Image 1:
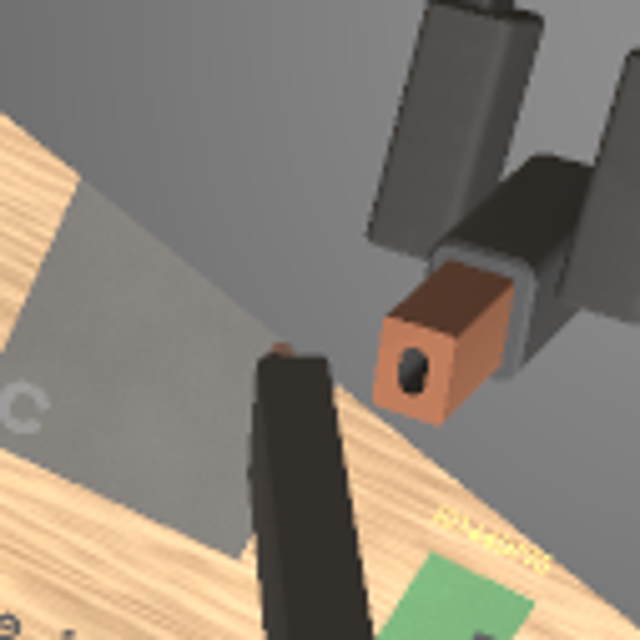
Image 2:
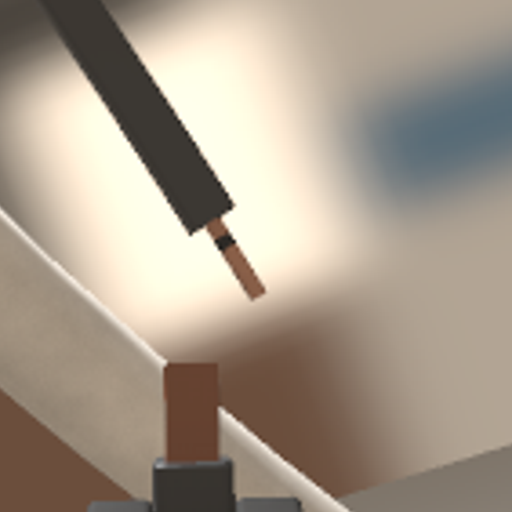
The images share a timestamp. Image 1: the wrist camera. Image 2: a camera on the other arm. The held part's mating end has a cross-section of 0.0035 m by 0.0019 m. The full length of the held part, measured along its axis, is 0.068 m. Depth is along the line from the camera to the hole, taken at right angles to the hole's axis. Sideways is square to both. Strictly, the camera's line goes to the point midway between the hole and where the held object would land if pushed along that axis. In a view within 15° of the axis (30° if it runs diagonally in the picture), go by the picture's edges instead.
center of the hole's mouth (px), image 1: [412, 371]
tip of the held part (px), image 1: [280, 362]
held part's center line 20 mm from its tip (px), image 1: [297, 491]
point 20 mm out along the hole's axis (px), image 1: [287, 492]
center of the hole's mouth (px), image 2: [190, 363]
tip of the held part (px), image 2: [258, 296]
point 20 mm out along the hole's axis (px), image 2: [186, 185]
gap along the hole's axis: 7 mm
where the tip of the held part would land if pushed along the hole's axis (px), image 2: [260, 362]
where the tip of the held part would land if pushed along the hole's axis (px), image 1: [325, 322]
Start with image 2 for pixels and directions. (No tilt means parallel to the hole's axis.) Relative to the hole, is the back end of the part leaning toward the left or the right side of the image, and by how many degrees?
Toward the left side, 30 degrees
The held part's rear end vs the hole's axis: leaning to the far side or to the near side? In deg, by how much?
7° to the near side
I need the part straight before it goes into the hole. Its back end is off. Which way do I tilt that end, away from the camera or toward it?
Away from the camera.
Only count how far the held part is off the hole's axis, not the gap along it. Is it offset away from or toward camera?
Toward
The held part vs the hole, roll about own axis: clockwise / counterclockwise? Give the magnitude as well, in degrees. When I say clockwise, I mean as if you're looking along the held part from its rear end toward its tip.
Hard to tell from this view: probably between 3° clockwise and 26° counterclockwise. I'd look again from closer, or from another side.
